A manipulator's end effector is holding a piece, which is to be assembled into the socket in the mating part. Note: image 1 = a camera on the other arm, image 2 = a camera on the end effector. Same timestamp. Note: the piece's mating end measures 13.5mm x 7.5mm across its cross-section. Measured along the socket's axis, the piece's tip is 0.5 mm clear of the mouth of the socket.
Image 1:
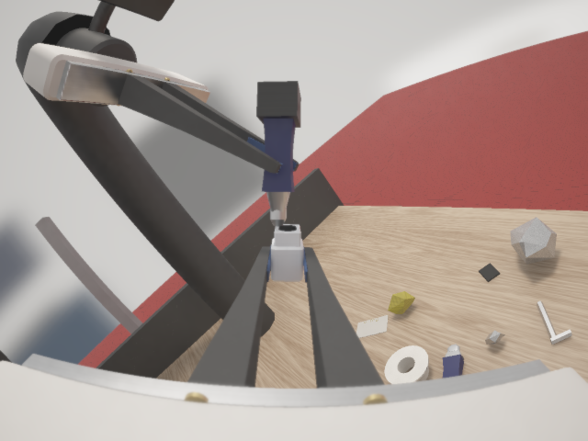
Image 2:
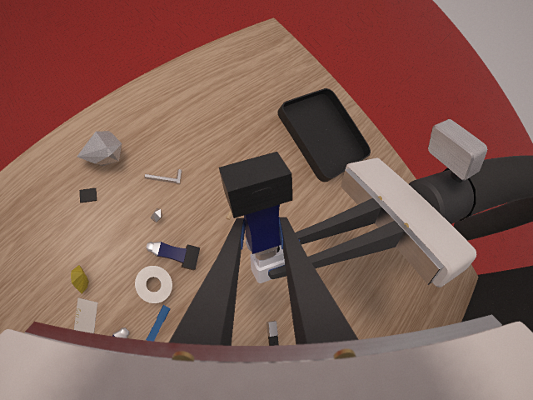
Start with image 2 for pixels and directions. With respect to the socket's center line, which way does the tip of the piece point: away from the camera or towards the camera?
away
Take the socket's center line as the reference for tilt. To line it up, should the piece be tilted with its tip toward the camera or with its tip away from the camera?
Tilt it 2° with its tip toward the camera.
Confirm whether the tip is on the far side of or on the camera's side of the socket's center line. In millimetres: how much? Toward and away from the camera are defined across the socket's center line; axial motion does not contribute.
camera's side, 5.6 mm
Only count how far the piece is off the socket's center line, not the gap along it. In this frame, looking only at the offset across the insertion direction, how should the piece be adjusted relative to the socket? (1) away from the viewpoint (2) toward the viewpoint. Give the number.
1
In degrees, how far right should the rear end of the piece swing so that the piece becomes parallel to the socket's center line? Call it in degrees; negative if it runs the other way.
+5
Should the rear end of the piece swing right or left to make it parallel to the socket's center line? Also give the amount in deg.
right, 5°
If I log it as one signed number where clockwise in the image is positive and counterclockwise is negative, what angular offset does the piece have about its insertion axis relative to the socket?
5°
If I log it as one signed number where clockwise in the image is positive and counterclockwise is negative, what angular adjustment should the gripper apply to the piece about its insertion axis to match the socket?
-5°
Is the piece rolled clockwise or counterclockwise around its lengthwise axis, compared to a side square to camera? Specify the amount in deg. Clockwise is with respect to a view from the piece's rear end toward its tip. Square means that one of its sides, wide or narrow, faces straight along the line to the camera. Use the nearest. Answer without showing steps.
counterclockwise, 12°
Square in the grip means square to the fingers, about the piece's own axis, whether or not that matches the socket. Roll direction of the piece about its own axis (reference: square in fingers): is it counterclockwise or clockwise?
counterclockwise
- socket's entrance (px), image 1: (287, 228)
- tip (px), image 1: (278, 225)
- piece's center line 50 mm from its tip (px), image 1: (280, 123)
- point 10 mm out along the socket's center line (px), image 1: (287, 207)
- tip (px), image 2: (266, 256)
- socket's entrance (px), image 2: (268, 249)
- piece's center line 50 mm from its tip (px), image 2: (257, 197)
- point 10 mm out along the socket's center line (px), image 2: (268, 239)
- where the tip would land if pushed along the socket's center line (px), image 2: (266, 257)
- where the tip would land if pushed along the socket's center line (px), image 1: (278, 226)
